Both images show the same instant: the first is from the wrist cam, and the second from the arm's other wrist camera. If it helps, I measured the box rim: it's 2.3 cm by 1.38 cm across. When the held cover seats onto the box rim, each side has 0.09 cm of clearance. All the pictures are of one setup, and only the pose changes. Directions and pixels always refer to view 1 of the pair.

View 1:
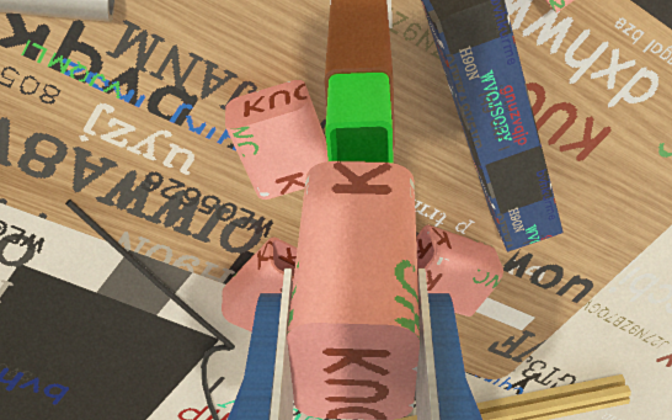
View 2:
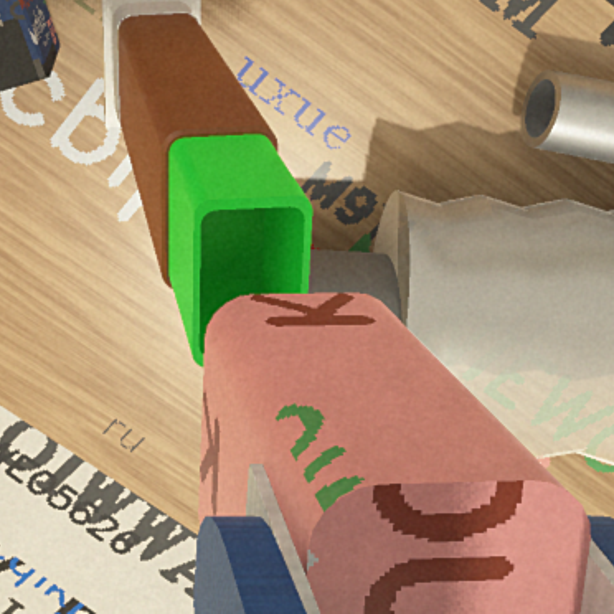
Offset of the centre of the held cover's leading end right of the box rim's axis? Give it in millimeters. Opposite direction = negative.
-0.3
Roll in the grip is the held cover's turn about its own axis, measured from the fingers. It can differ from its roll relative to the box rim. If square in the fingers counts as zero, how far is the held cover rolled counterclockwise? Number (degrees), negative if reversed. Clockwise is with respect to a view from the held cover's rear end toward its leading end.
0.1
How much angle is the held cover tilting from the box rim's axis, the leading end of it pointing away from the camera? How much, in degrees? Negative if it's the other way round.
-7.9
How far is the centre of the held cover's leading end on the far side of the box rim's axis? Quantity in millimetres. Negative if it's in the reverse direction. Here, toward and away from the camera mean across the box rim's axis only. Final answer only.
-4.3
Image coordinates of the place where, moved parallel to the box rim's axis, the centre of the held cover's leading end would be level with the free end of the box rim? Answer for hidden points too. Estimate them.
[359, 149]
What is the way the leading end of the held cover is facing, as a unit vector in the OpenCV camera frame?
[0.04, -0.65, 0.76]

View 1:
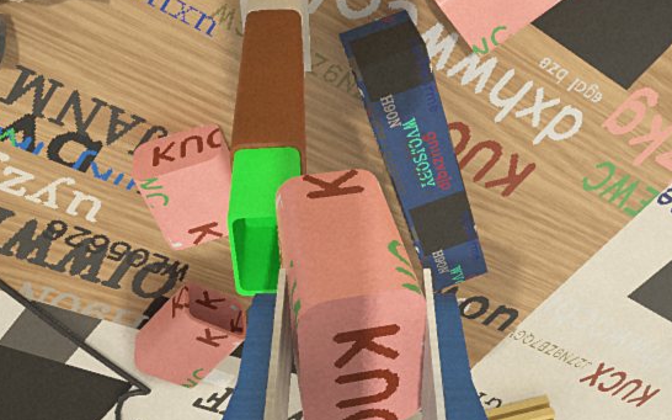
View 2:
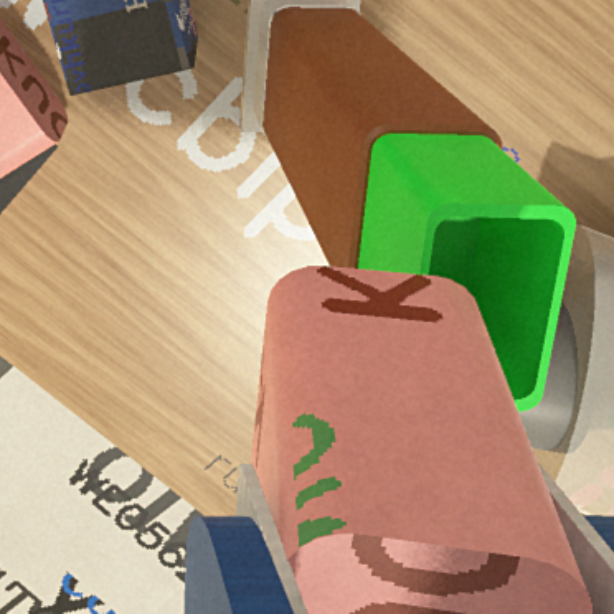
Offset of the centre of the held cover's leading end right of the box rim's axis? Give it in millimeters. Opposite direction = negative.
12.0
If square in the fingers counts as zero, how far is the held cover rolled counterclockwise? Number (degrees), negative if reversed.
0.9
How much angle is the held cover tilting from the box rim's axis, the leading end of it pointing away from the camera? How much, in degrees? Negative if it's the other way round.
6.1
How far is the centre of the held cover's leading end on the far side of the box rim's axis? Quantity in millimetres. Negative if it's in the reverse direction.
-8.1
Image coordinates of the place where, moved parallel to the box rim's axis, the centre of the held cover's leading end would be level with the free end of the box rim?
[328, 223]
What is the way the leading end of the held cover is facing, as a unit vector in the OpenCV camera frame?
[-0.20, -0.46, 0.87]

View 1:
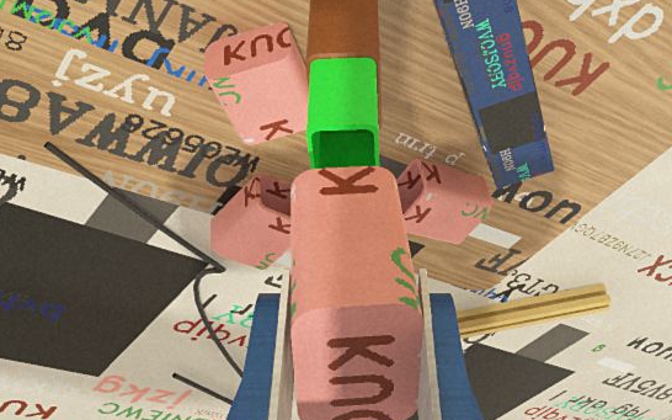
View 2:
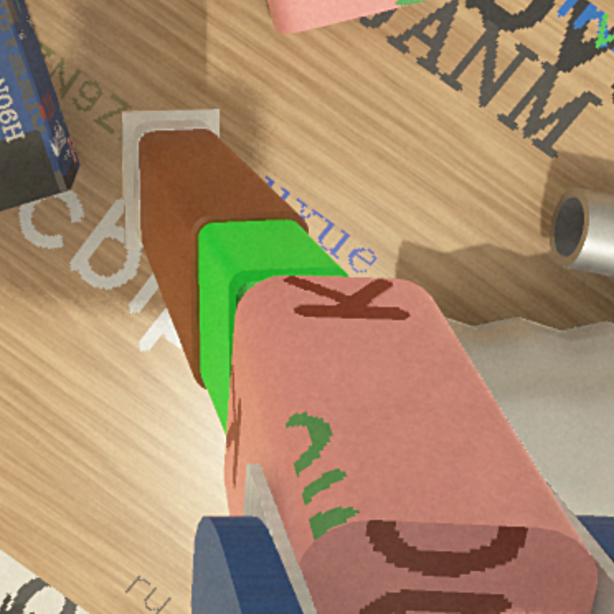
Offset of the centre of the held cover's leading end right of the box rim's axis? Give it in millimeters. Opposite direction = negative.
0.1
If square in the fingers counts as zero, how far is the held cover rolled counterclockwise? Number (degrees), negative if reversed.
0.4
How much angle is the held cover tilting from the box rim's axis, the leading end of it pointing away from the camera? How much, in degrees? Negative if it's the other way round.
10.9
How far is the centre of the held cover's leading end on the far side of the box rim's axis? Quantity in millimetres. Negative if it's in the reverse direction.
2.2
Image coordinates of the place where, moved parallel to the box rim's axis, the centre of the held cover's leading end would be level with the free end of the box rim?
[345, 172]
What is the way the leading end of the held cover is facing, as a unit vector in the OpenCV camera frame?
[-0.07, -0.53, 0.84]
